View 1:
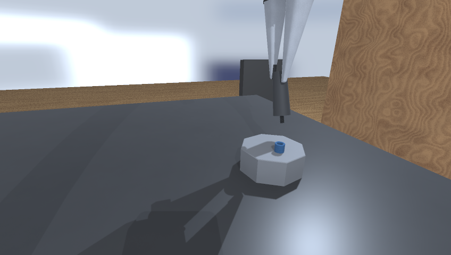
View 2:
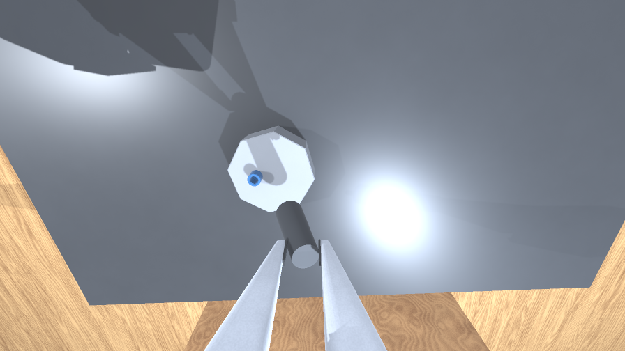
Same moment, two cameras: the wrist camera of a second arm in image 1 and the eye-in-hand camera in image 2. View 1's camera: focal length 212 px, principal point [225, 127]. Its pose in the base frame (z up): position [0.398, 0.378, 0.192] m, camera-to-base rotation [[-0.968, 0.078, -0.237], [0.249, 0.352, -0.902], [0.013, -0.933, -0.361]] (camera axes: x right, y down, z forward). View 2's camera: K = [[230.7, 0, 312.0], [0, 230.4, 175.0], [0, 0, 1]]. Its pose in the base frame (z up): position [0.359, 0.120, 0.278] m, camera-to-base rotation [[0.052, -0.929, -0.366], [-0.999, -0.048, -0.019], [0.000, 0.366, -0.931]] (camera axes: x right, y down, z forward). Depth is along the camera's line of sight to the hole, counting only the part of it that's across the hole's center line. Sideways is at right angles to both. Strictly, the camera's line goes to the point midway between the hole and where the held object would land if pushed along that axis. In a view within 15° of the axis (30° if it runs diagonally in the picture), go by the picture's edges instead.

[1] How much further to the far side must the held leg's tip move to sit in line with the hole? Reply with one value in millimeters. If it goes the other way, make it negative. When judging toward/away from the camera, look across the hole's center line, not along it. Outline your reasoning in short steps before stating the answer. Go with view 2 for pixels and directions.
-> View 2: tip at [287, 207], hole at [253, 180]
View 1: tip at [282, 122], hole at [280, 143]
Let g be the gap along the axis, d the offset away from view 2's camera, and s the offset to the right in view 2
s ≈ 36.8 mm
In view 2 it looks 5.9 mm out along the axis: 0.45 g + 0.88 d - 0.17 s = 5.9
In view 1 it looks 27.7 mm out along the axis: 0.91 g + 0.08 d + 0.41 s = 27.7
Solving: g = 13.2 mm, d = 7.0 mm
Answer: -7.0
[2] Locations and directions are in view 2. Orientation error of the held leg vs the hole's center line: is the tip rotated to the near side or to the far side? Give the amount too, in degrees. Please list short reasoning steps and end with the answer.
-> Tip at [287, 207]
50 mm back along its center line: [299, 240]
If it were straight, that would be at [279, 242]
The difference has a component of 6.9 px to the near side
At about 1.2 px/mm, that's 6.9 / 1.2 = 5.8 mm
Its rear end leans asin(5.8 / 50) = 7° that way, so its tip points to the far side
Answer: Far side, 7 deg
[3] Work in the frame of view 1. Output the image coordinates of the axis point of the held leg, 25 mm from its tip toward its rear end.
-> [281, 104]
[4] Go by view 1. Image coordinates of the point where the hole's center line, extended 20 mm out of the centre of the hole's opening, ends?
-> [281, 128]
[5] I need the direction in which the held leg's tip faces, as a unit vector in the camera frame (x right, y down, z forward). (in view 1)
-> [0.08, 0.99, 0.11]
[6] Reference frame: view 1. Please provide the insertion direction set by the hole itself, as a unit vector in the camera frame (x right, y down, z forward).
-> [-0.01, 0.93, 0.36]
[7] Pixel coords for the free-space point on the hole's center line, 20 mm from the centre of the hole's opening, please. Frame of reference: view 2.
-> [248, 189]
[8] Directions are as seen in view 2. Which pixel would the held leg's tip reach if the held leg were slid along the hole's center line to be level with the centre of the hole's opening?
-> [288, 200]
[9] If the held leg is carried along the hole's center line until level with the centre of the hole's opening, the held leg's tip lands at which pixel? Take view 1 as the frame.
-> [281, 132]
